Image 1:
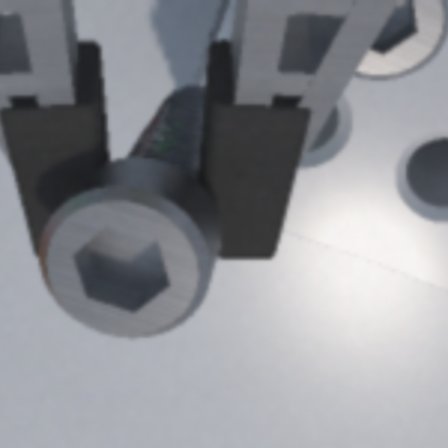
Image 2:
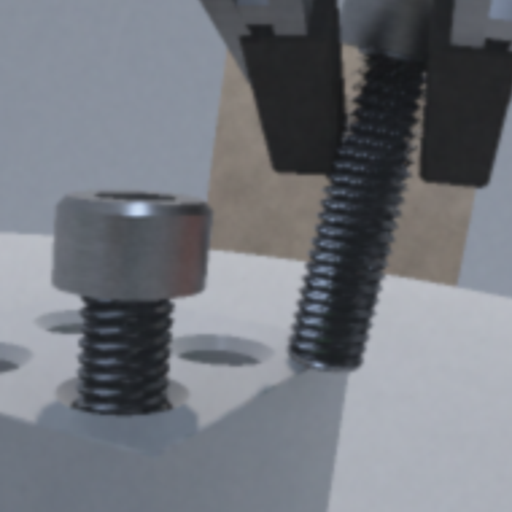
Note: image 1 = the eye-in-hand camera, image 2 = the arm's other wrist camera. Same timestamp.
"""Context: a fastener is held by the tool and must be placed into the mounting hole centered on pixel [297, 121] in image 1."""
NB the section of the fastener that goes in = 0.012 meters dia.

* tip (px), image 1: [195, 119]
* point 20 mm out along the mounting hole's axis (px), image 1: [302, 169]
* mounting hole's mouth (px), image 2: [220, 349]
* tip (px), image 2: [323, 358]
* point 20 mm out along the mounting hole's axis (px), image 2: [234, 219]
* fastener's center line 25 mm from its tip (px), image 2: [363, 198]
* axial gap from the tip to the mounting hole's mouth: 0.7 mm
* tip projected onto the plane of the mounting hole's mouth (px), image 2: [323, 363]
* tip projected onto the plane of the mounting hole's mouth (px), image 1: [196, 117]
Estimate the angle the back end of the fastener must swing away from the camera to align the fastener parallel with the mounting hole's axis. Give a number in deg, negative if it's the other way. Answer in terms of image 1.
3
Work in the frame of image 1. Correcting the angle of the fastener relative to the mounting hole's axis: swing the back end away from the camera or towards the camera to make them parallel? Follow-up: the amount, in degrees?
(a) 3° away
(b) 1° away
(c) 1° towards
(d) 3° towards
a
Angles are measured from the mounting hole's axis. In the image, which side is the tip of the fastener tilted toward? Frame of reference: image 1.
Right
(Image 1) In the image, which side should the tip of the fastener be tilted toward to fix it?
Left
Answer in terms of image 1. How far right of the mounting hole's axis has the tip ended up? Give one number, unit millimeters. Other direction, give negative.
-15.7
